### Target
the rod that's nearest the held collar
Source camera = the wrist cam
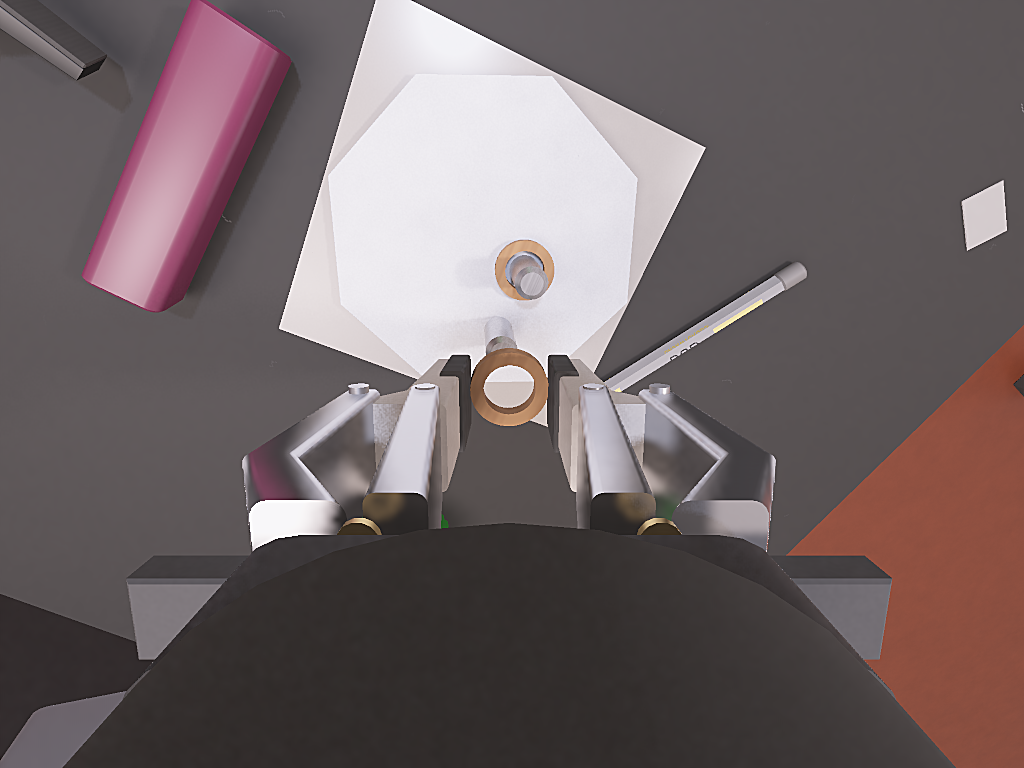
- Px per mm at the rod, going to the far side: 2.5
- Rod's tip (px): (502, 353)
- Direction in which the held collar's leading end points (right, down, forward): [-0.06, -0.34, 0.94]
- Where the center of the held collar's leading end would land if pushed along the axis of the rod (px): (503, 353)
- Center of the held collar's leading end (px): (508, 384)
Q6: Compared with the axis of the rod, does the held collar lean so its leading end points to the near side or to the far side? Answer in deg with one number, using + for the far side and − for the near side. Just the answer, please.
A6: 0
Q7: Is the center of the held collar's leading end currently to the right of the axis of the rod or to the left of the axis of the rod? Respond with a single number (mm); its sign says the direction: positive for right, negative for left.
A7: 0.5
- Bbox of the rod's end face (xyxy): [490, 342, 513, 363]
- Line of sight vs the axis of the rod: 18°
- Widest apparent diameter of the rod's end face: 22 px
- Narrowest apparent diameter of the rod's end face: 21 px
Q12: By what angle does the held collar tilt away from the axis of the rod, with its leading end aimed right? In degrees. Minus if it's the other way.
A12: 0
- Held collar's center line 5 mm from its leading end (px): (509, 389)
